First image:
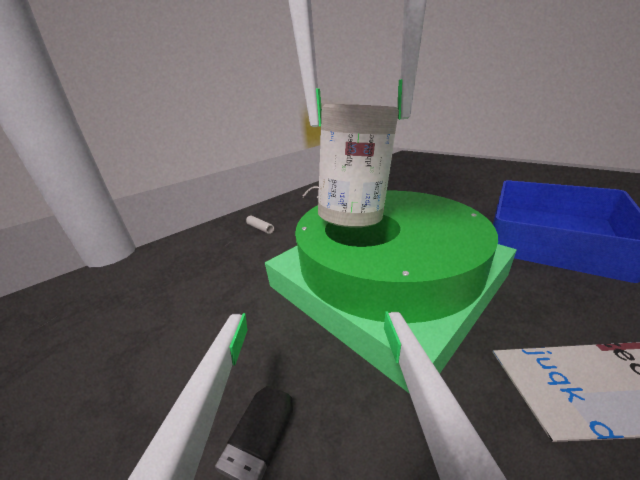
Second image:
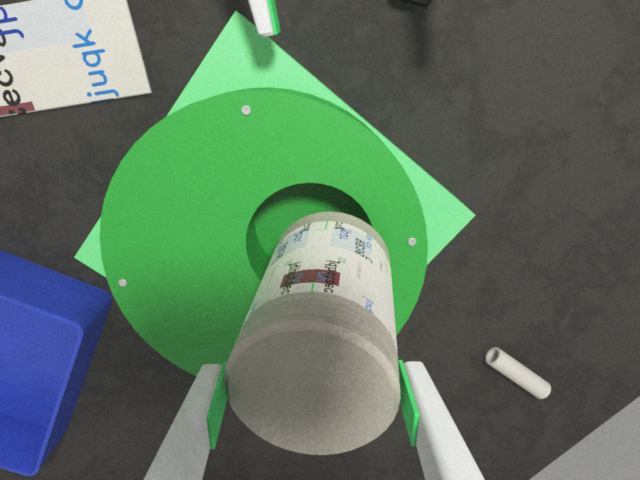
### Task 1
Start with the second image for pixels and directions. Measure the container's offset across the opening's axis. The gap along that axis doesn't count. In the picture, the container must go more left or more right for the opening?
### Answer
More left
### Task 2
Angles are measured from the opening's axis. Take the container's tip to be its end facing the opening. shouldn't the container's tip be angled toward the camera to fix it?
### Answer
no
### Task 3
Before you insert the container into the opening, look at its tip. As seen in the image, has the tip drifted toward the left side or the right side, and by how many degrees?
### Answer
The right side, 7 degrees
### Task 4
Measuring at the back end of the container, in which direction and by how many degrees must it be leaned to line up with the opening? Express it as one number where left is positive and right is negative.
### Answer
-7°
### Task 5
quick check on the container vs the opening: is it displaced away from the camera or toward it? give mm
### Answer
away from the camera, 5.8 mm
